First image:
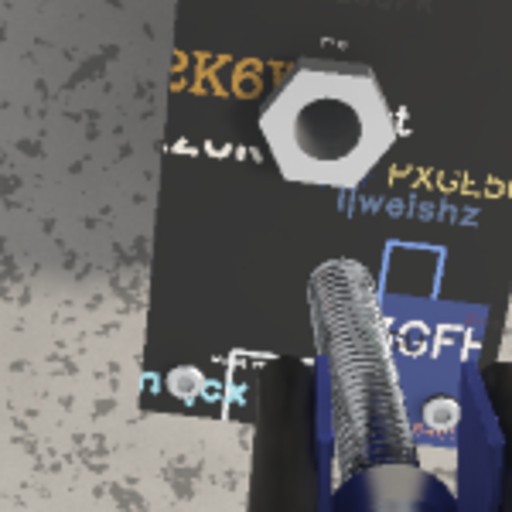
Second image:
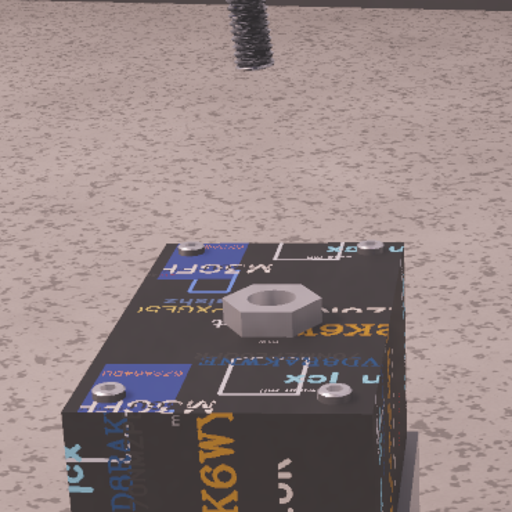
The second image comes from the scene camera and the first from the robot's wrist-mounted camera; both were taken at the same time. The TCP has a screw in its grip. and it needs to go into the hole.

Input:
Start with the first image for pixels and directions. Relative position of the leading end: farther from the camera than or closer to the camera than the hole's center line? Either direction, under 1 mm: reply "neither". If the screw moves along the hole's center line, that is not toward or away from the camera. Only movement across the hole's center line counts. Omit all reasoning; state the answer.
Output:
neither

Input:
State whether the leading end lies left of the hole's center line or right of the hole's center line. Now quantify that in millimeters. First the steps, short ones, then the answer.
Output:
Leading end at [340, 285], hole at [327, 129]
Gap along the axis ≈ 35.3 mm
Pushed straight in, it lands at [334, 129]
Its miss has a component of 7.0 px right
Scale that way ≈ 9.11 px/mm
Offset = 7.0 / 9.11 = 0.8 mm
=> right, 0.8 mm
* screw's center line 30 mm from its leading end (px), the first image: [384, 493]
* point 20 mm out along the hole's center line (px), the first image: [329, 210]
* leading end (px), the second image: [255, 67]
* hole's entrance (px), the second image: [271, 298]
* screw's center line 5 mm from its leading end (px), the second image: [250, 32]
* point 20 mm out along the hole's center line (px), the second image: [265, 170]
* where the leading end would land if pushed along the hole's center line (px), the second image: [266, 298]
